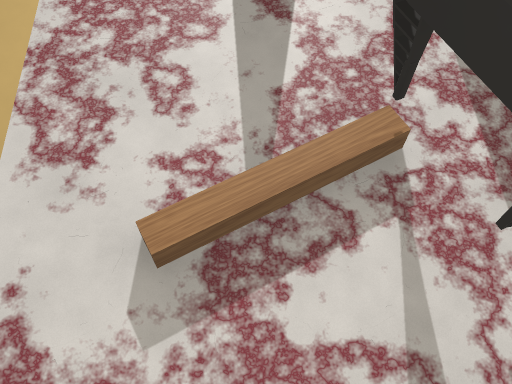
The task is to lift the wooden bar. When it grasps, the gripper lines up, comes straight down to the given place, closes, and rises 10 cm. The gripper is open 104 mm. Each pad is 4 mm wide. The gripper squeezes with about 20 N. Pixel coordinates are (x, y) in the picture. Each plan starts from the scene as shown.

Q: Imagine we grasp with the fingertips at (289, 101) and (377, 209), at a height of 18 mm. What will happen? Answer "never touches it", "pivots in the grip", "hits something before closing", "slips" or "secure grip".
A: secure grip

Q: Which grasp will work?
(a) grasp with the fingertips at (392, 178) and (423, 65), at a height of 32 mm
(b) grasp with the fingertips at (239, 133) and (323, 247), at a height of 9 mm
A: (b)

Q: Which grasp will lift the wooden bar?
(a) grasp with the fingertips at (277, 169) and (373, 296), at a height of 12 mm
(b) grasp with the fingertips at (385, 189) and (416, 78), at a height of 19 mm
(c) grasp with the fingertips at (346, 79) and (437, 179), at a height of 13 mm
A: (c)

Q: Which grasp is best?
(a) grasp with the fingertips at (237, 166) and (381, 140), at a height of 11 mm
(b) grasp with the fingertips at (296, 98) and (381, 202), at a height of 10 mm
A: (b)
